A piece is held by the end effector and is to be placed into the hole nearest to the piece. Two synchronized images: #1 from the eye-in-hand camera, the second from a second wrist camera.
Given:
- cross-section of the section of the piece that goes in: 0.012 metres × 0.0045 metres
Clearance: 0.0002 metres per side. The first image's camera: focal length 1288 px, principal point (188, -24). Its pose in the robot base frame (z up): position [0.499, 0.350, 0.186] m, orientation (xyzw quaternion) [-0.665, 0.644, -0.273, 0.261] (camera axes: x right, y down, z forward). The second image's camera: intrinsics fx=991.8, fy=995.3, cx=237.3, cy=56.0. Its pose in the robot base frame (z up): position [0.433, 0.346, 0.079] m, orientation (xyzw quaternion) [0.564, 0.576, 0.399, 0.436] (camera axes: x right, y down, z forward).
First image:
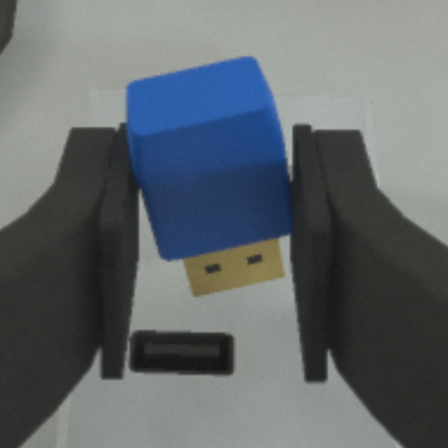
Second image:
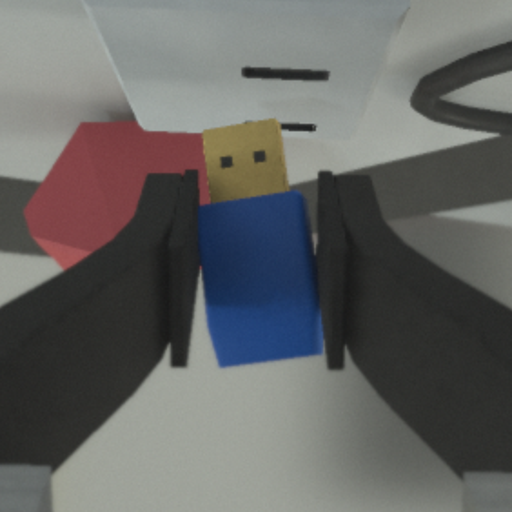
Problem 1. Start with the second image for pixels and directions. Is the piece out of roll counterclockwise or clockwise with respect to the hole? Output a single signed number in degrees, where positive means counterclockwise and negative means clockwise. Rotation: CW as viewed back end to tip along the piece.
10
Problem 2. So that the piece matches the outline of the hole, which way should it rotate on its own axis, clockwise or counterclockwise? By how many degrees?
clockwise, 10°
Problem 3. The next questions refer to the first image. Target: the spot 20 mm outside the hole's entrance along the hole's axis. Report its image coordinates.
(186, 268)
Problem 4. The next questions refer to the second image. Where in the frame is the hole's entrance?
(285, 74)
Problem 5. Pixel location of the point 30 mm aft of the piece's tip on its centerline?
(266, 320)
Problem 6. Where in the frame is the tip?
(241, 126)
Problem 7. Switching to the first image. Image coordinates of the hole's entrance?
(182, 352)
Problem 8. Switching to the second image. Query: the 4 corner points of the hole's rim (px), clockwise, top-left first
(245, 67), (326, 71), (324, 80), (245, 76)
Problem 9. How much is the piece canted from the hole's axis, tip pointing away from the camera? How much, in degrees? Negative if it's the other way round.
0
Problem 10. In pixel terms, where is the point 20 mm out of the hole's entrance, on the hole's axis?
(280, 204)
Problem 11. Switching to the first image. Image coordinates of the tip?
(236, 273)
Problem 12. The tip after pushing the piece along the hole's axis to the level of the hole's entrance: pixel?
(233, 300)
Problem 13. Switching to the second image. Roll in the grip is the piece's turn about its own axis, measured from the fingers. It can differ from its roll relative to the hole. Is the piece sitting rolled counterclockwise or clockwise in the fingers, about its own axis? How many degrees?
counterclockwise, 10°
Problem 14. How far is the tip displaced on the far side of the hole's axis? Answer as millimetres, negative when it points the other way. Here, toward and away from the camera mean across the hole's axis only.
8
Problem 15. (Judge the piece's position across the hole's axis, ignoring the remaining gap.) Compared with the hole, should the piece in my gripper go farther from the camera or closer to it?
It should go closer to the camera.
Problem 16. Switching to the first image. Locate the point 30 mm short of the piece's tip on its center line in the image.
(203, 128)
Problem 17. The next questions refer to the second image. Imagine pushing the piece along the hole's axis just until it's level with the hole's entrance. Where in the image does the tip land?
(243, 86)
